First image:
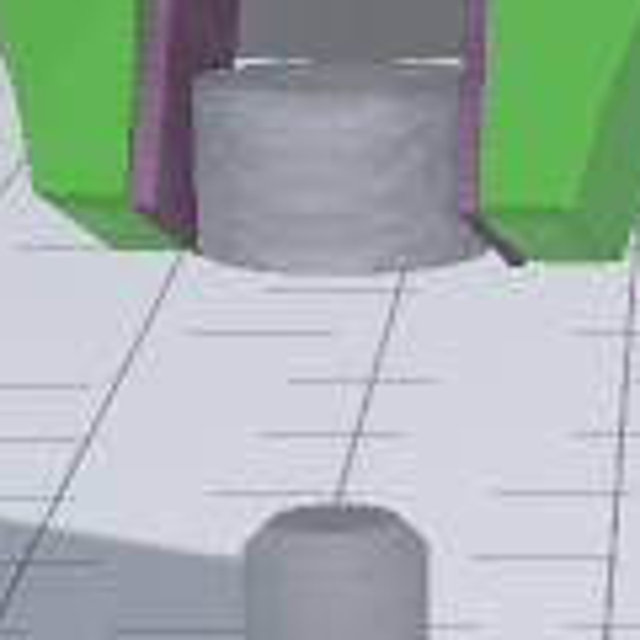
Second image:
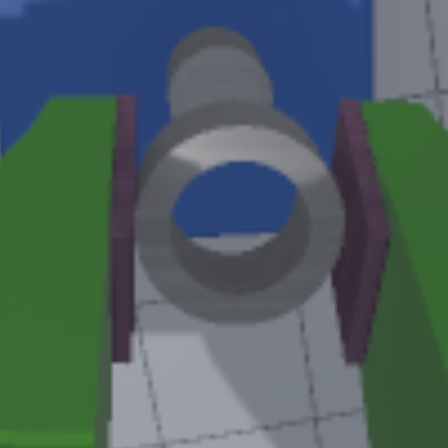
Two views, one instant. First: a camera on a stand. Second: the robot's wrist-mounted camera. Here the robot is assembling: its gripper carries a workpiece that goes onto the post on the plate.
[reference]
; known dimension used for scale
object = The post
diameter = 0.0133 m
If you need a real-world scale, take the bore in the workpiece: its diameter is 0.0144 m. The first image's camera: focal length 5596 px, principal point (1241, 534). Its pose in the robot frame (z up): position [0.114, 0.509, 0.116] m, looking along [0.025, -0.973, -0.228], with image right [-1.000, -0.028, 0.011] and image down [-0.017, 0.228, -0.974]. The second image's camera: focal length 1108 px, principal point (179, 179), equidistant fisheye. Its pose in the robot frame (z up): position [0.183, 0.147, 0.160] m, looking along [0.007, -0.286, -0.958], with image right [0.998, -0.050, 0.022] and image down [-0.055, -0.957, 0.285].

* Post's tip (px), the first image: (334, 518)
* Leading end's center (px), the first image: (346, 248)
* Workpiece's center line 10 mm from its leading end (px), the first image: (343, 112)
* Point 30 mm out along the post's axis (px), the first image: (323, 107)
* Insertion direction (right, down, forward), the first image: [-0.01, 0.97, 0.23]
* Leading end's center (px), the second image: (231, 192)
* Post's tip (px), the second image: (221, 101)
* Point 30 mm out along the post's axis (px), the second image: (239, 166)
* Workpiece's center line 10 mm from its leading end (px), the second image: (238, 221)
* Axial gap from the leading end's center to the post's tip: 18.7 mm
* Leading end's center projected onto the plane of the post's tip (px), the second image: (221, 149)
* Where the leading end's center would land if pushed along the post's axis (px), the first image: (353, 499)

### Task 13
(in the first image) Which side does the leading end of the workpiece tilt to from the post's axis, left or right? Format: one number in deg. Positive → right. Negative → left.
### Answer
0.0

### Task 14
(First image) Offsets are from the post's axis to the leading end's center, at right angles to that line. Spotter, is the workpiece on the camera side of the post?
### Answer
No

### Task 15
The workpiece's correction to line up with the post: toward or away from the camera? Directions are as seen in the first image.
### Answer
Toward

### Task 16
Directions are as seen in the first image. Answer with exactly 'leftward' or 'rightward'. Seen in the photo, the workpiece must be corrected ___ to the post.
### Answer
leftward

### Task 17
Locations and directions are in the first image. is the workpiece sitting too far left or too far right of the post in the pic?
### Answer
too far right

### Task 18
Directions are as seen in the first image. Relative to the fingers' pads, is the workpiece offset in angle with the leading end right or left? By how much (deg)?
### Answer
0.0°
